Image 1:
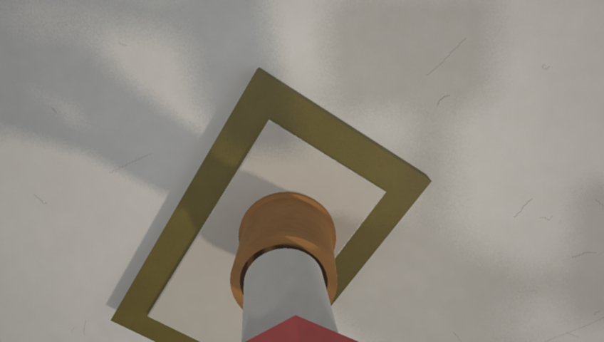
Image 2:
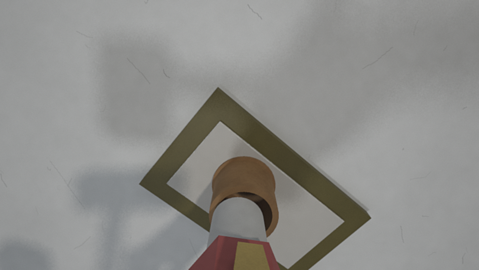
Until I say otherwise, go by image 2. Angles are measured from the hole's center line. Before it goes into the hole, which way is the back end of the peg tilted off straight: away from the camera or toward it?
The back end is tilted 7° toward the camera.

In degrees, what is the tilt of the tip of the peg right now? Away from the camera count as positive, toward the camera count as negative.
+7°

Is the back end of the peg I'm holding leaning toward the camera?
Yes.

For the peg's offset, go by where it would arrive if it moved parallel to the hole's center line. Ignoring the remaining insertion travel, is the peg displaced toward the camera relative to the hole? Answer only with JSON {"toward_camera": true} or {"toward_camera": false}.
{"toward_camera": true}

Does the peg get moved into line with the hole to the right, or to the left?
right
